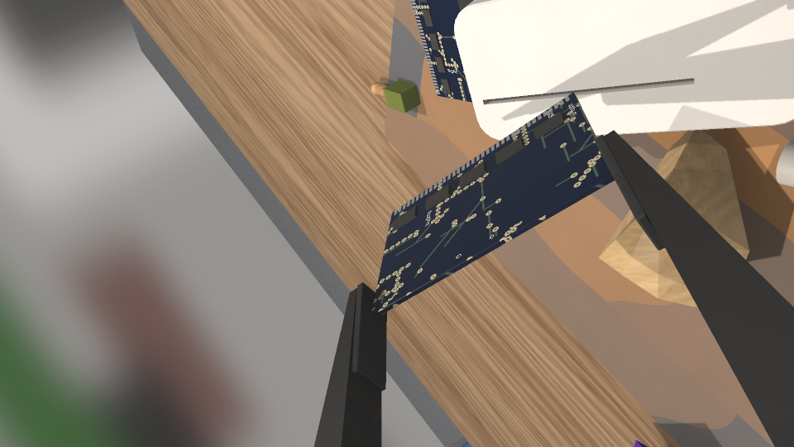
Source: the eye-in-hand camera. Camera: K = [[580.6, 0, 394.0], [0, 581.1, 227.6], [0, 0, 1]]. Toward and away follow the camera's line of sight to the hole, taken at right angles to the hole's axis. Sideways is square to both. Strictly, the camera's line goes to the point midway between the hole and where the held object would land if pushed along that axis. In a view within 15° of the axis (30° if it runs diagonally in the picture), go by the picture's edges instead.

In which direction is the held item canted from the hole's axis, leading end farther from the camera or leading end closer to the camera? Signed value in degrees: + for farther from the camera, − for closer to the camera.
19

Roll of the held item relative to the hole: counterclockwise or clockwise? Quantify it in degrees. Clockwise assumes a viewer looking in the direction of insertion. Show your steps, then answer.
Across its leading end, its midline runs from (396, 211) to (570, 96)
Matched to the hole, that would run from (379, 182) to (584, 131)
So it's rolled about 21° counterclockwise
So: 21 degrees counterclockwise

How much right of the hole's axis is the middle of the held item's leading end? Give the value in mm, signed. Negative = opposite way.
-14.4

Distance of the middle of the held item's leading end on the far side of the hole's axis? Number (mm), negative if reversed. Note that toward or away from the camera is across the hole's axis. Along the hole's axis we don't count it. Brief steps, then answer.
Leading end at (477, 158), hole at (577, 92)
Gap along the axis ≈ 38.4 mm
Pushed straight in, it lands at (517, 108)
Its miss has a component of 47.7 px farther from the camera
Scale that way ≈ 2.44 px/mm
Offset = 47.7 / 2.44 = 19.5 mm
So: 19.5

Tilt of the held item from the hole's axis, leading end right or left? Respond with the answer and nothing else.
Left

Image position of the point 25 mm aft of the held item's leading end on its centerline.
(479, 192)

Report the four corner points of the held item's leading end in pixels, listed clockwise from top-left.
(395, 209), (569, 94), (571, 98), (398, 212)

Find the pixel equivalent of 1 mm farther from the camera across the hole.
2.6

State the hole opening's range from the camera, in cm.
22.3 cm

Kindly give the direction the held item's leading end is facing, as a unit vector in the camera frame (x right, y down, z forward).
[0.10, -0.53, 0.84]

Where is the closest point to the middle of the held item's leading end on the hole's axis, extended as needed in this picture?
(542, 144)
